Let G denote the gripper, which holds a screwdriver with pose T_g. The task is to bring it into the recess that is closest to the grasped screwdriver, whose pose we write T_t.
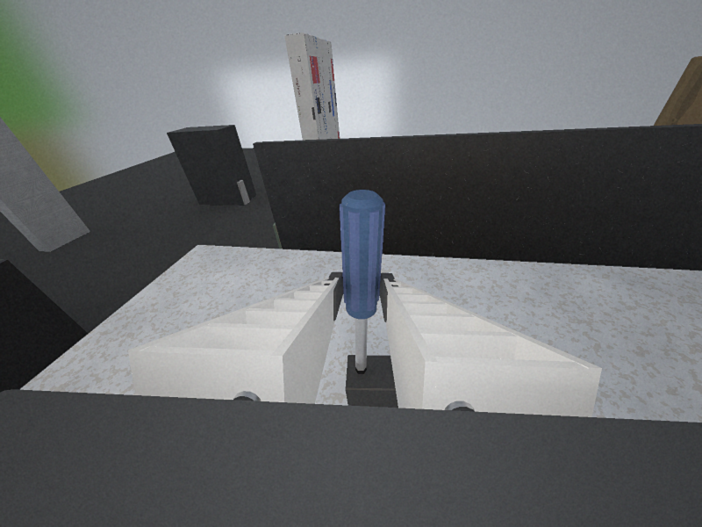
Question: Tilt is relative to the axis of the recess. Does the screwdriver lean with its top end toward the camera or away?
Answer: away

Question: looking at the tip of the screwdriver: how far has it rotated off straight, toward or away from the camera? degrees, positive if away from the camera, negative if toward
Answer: -2°
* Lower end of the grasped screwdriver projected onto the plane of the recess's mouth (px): (361, 369)
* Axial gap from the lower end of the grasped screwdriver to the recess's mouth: 4.3 mm

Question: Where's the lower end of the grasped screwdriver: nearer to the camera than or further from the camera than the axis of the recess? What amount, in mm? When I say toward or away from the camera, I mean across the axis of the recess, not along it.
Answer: 0.2 mm nearer

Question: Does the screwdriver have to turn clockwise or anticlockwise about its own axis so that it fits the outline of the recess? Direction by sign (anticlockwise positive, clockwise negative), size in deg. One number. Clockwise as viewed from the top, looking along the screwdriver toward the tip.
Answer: 0
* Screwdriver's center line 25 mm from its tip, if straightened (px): (359, 348)
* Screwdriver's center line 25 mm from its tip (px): (360, 347)
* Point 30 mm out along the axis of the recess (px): (359, 347)
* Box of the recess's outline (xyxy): [355, 364, 366, 374]
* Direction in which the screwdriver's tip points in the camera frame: [0.02, 0.82, 0.57]

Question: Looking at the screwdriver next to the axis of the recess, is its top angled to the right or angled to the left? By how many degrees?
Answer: 3° right

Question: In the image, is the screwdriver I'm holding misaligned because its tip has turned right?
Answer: No
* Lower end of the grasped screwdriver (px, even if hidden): (360, 366)
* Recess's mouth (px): (361, 369)
